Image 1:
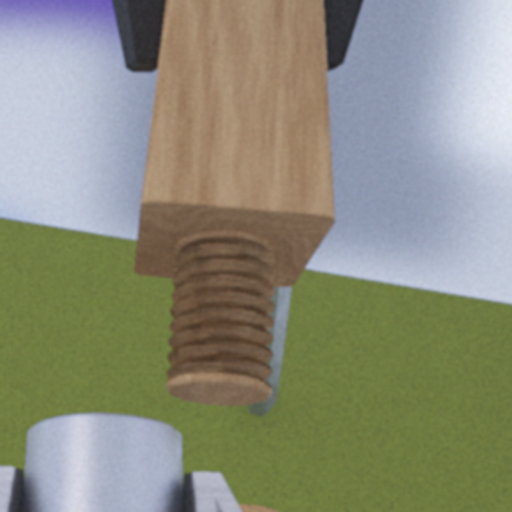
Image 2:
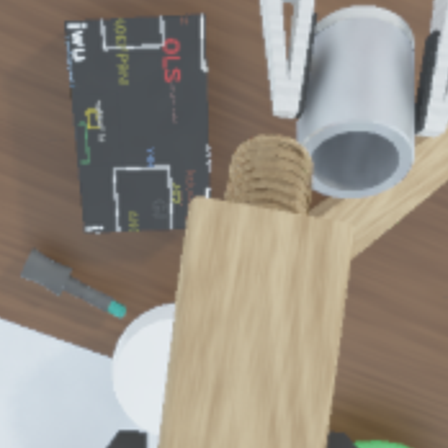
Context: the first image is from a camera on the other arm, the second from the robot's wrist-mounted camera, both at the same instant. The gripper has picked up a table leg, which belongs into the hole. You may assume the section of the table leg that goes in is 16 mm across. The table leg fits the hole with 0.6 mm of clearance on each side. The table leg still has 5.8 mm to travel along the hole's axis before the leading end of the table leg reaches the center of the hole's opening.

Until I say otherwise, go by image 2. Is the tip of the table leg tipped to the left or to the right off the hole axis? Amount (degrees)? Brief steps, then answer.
Tip at [272, 164]
50 mm back along its center line: [243, 391]
If it were straight, that would be at [256, 406]
The difference has a component of 12.1 px to the left
At about 5.98 px/mm, that's 12.1 / 5.98 = 2.0 mm
Its rear end leans asin(2.0 / 50) = 2° that way, so its tip points to the right
So: right, 2°

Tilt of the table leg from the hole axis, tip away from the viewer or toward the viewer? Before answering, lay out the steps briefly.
If it were straight, the table leg would be seen about 50° from end-on
It's seen about 45° from end-on
Its rear end leans 50 - 45 = 5° toward the viewer, so its tip points away from the viewer
So: away

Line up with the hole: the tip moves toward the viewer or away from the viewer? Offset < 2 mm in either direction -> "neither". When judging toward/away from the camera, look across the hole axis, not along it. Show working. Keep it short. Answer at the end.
Image 2: tip at [272, 164], hole at [354, 162]
Image 1: tip at [218, 394], hole at [104, 435]
Let g be the gap along the axis, d the offset away from image 2's camera, and s the offset to the right in image 2
s ≈ -15.6 mm
In image 2 it looks -0.1 mm out along the axis: 0.77 g + 0.64 d + 0.04 s = -0.1
In image 1 it looks 6.5 mm out along the axis: 0.96 g - 0.26 d + 0.05 s = 6.5
Solving: g = 5.9 mm, d = -6.3 mm
So: away
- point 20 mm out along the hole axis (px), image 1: [108, 313]
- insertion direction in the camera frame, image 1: [-0.02, 0.93, -0.37]
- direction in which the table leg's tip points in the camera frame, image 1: [-0.08, 0.95, -0.29]
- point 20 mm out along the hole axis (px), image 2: [351, 249]
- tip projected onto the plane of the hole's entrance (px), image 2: [274, 139]
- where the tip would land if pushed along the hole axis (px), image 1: [219, 432]

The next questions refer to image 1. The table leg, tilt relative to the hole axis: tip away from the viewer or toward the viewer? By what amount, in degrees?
away, 5°

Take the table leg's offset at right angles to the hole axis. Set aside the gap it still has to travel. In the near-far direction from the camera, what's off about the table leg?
It's too near the camera.

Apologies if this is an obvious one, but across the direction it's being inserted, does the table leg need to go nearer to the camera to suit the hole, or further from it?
further
